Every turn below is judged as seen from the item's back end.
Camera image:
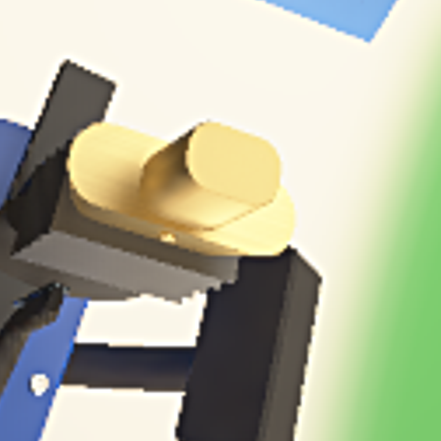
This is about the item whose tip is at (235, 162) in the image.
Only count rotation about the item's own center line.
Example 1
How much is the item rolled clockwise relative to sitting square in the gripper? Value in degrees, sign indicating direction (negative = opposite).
6

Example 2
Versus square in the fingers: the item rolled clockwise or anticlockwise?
Clockwise

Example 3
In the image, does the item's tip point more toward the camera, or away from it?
Toward
